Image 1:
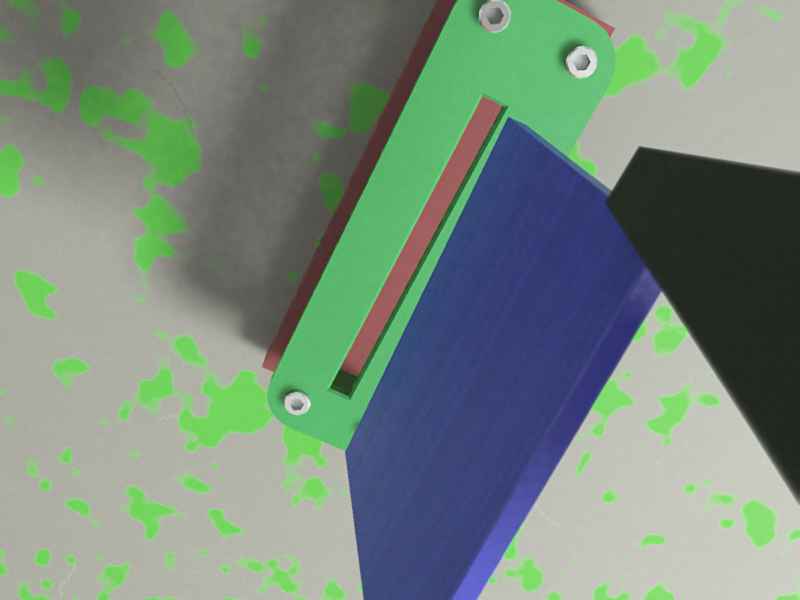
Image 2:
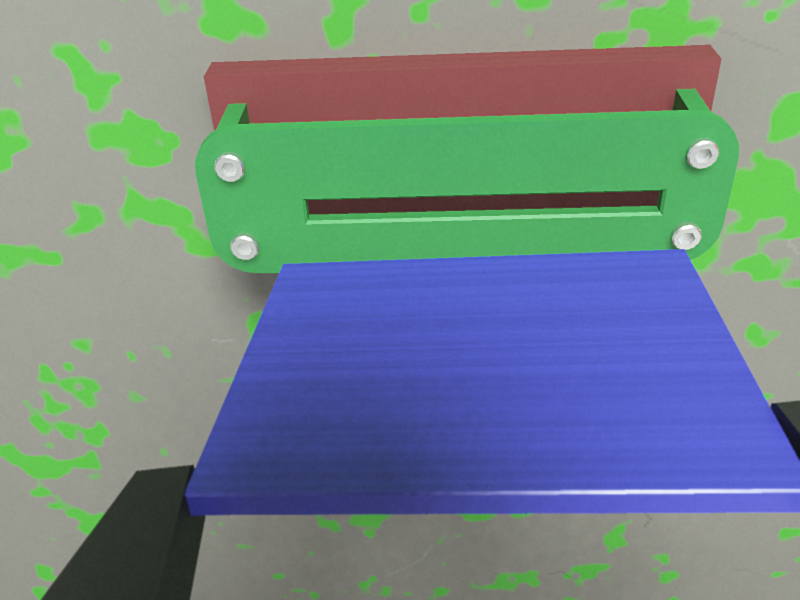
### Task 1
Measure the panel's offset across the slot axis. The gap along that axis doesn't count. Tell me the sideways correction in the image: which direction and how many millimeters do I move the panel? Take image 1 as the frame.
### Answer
Left, 2.2 mm
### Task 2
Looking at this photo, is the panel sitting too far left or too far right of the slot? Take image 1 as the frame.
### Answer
It's sitting too far right.
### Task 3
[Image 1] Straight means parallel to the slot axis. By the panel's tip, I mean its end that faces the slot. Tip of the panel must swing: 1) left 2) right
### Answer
2
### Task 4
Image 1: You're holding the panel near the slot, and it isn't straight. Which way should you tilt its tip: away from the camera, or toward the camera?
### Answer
away
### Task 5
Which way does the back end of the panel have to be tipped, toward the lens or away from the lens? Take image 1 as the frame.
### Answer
Toward the lens
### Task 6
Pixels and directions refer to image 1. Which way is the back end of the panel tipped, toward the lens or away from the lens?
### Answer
Away from the lens
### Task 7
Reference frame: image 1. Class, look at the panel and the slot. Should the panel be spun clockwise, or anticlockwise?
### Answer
clockwise
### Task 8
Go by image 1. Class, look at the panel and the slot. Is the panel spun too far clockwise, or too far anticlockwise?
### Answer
anticlockwise
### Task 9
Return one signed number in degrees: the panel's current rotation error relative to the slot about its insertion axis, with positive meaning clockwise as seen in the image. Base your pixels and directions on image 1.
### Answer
-2
